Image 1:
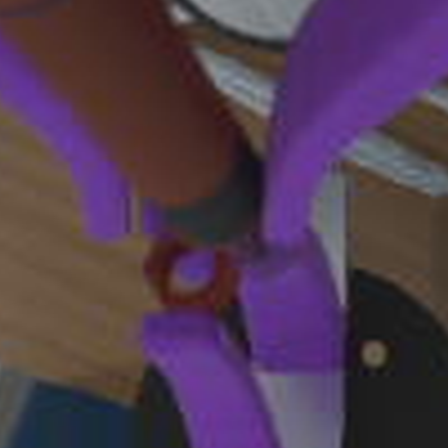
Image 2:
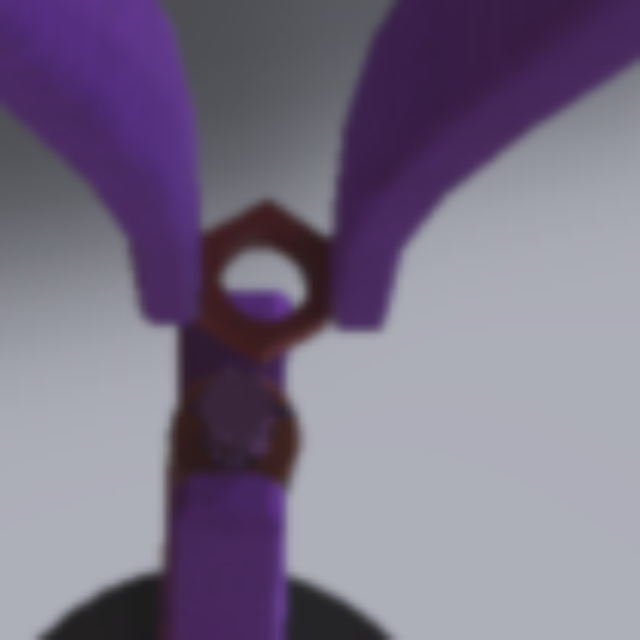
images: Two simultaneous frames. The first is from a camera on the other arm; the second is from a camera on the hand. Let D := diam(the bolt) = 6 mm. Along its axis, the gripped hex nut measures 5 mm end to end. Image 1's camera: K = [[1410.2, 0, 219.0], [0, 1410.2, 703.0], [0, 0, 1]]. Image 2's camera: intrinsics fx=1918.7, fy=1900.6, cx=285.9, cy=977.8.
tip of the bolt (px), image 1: [249, 240]
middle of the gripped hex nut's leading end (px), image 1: [186, 264]
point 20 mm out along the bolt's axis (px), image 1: [286, 288]
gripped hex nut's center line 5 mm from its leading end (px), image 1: [196, 278]
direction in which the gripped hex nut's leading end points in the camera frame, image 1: [-0.22, -0.02, -0.98]
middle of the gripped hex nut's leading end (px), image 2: [262, 293]
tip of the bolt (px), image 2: [237, 404]
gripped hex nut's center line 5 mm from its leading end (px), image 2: [266, 274]
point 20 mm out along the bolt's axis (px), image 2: [240, 350]
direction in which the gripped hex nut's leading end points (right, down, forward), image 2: [-0.07, -0.08, 0.99]
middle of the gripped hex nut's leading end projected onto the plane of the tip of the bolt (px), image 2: [261, 300]
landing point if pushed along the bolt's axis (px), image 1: [180, 259]
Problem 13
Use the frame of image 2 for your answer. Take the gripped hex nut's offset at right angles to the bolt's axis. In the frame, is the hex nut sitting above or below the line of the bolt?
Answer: Above
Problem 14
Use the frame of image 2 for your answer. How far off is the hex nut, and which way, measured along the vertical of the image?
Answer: 8.0 mm toward the top
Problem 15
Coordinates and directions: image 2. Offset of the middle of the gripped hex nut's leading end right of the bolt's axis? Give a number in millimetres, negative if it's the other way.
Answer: 1.9
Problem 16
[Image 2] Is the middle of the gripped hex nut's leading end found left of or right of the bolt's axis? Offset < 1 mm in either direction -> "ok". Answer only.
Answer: right
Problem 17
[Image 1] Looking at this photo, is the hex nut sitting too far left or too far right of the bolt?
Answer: It's sitting too far left.
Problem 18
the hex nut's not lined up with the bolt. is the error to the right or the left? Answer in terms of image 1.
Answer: to the left
